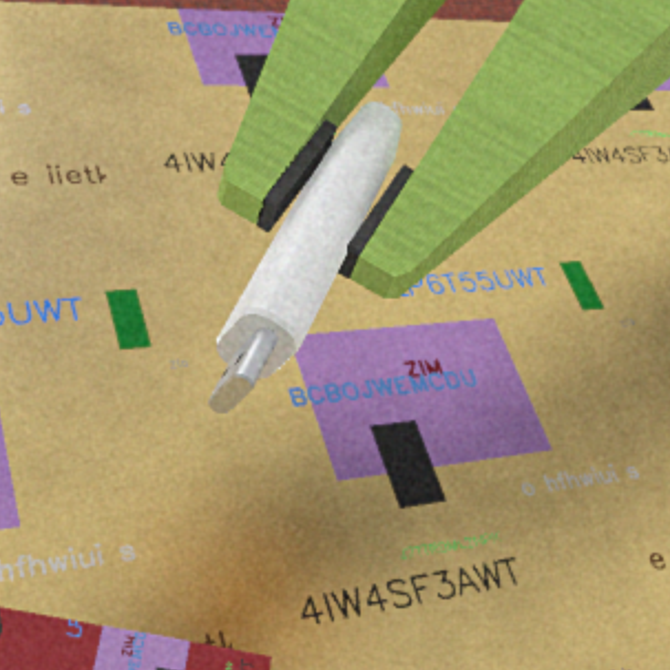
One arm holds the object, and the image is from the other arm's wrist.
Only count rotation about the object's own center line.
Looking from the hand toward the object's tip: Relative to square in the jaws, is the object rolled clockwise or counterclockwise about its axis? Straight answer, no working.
Counterclockwise
